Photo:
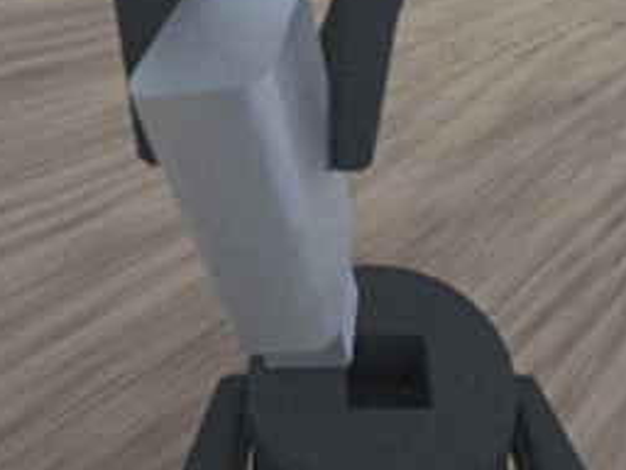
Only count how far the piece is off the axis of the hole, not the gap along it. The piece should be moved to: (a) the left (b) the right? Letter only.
b

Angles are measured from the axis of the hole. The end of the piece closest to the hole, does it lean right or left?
It leans right.

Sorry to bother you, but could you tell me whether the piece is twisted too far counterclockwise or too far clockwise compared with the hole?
Clockwise

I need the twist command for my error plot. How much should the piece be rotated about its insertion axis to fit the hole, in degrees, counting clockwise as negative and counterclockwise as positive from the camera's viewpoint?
7°

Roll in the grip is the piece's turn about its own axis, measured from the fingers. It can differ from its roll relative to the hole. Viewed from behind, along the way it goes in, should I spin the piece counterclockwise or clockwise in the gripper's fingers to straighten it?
counterclockwise
